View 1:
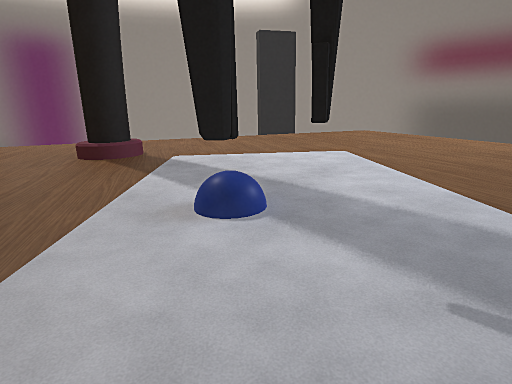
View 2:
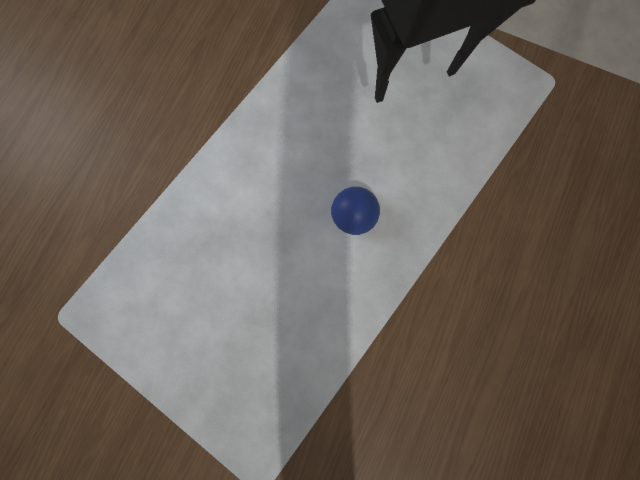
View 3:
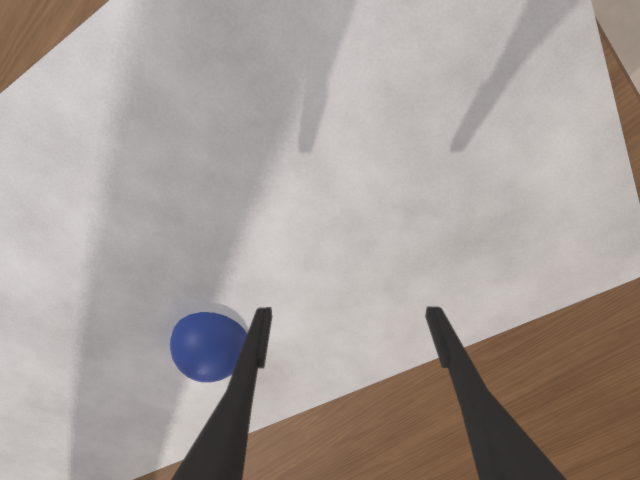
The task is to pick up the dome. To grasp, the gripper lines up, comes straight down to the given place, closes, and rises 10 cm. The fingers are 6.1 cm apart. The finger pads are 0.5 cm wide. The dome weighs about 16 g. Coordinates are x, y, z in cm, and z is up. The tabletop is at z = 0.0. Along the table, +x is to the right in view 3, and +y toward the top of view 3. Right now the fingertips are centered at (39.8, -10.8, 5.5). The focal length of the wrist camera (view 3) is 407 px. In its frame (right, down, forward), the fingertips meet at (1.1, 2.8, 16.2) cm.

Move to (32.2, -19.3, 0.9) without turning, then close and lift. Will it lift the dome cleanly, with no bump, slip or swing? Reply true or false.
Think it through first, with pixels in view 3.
Open fingertips: (162, 369) and (263, 368)
Their height above the table: 0.9 cm
Way in: clear.
The fingers overlap it by 1.2 cm from their tips.
They meet a corner or a slope.
That's too steep for friction to hold.
Answer: false
